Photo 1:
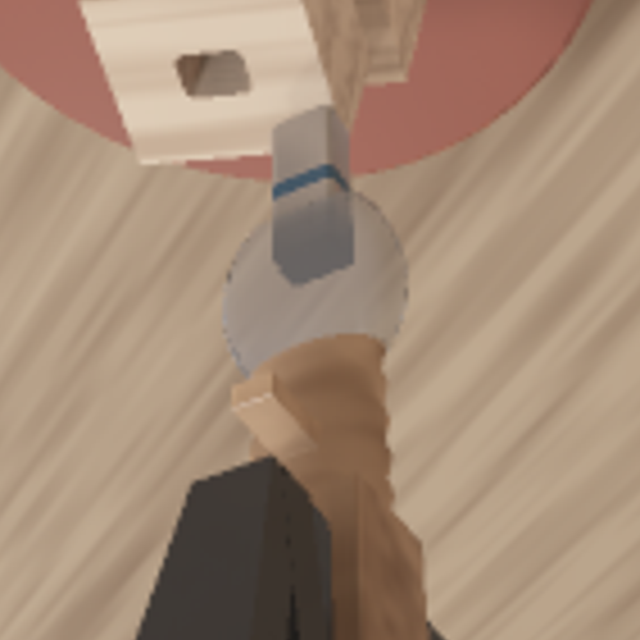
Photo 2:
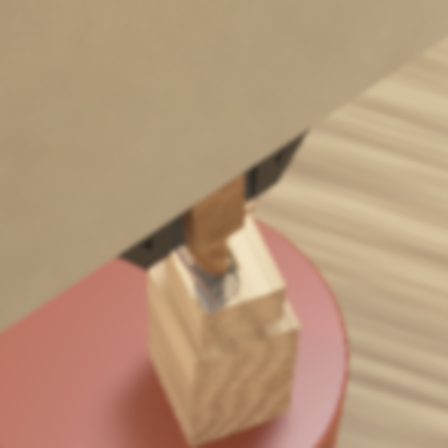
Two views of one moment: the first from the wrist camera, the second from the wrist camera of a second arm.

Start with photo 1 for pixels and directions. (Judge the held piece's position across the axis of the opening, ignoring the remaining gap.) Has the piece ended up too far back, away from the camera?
Yes
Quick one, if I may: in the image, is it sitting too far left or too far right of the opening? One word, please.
right
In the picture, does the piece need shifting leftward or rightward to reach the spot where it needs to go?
It needs shifting leftward.
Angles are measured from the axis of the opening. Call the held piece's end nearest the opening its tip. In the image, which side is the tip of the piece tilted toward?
Left
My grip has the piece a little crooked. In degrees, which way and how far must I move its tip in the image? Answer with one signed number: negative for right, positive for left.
-13°
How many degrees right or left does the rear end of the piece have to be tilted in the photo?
13° left.
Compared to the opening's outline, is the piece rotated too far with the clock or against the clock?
against
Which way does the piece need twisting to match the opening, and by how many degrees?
Clockwise, 13°
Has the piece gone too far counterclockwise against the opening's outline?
Yes
